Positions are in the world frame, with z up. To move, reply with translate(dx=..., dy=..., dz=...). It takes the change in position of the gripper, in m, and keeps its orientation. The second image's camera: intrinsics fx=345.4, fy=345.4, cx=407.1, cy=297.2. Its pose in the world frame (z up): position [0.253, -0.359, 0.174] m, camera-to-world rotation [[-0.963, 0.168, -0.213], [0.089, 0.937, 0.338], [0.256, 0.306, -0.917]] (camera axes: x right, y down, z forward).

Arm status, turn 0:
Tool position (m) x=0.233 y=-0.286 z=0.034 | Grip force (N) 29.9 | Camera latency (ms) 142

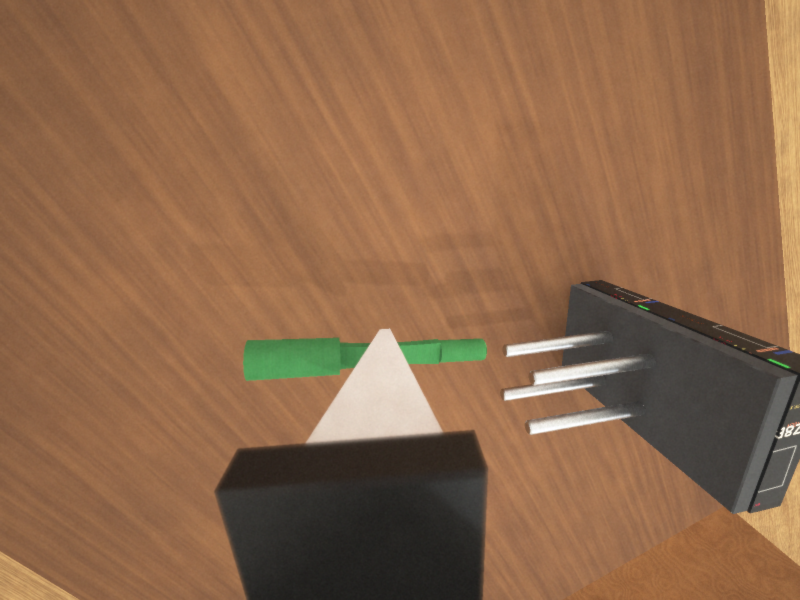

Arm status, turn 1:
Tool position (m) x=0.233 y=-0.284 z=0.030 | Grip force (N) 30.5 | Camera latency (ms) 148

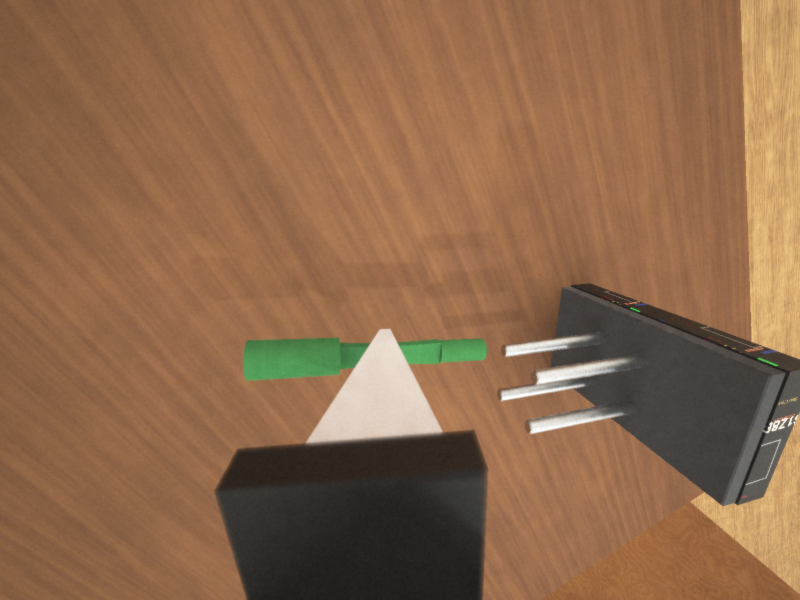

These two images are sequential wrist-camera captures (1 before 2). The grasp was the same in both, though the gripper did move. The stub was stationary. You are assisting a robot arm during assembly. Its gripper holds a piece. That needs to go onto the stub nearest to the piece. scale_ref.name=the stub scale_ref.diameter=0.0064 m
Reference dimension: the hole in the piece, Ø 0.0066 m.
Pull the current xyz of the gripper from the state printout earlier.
x=0.233 y=-0.284 z=0.030

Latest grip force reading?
30.5 N

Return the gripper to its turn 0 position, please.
translate(dx=0.000, dy=-0.002, dz=0.004)
